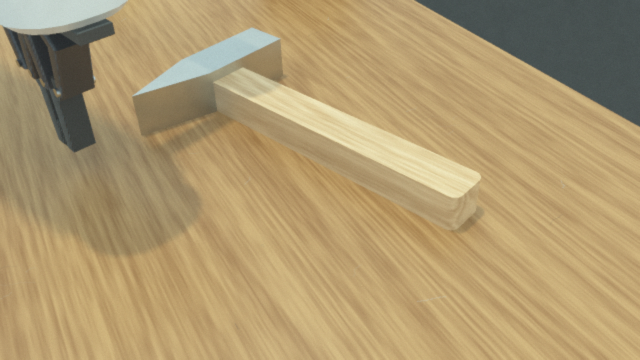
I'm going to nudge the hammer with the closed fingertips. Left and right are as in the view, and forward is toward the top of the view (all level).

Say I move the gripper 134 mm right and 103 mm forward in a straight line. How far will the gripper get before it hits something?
About 34 mm
